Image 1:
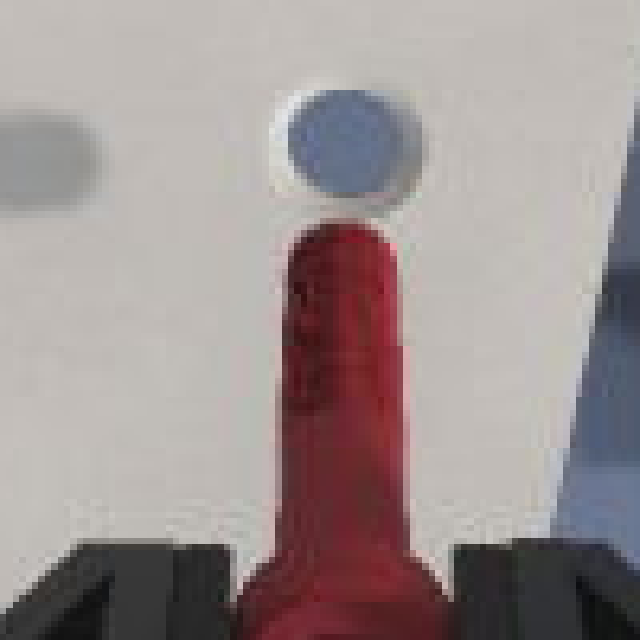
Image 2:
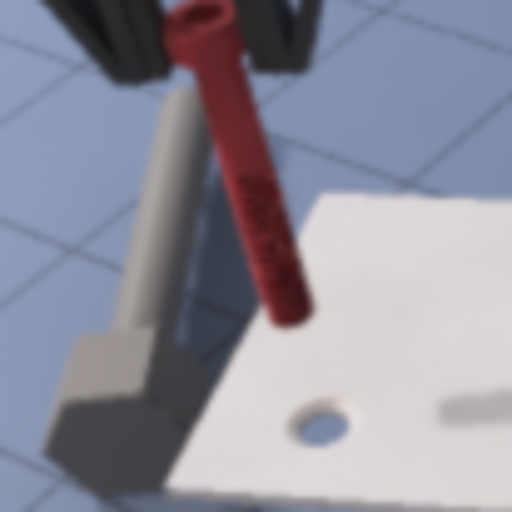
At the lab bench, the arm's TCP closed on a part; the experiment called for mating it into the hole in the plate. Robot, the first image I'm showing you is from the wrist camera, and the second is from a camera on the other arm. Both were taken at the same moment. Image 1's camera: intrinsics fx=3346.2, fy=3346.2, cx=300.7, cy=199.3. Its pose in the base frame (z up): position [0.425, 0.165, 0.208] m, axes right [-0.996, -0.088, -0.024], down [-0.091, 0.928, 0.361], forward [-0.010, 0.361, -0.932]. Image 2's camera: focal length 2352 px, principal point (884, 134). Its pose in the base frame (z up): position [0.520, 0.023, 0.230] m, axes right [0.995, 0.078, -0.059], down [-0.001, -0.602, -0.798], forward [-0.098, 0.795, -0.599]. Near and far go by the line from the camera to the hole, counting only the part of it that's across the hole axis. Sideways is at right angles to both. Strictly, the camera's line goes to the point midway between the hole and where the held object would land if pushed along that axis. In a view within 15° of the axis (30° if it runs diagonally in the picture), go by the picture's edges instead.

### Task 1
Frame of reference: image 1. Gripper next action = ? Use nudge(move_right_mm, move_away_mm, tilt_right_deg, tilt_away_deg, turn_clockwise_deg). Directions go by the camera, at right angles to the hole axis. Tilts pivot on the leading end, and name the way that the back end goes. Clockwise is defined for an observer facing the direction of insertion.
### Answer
nudge(0.0, 0.0, -1, 0, 0)
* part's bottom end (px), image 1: (341, 269)
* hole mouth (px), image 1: (345, 149)
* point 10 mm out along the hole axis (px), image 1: (343, 212)
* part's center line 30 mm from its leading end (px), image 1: (342, 527)
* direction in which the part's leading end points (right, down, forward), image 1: [0.01, -0.36, 0.93]
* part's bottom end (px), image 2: (292, 314)
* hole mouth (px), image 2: (322, 423)
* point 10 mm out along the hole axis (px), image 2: (306, 364)
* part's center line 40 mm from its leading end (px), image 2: (211, 44)
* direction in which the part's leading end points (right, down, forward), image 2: [0.07, 0.80, 0.60]
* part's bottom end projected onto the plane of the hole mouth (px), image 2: (322, 423)
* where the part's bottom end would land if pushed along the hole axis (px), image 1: (345, 149)
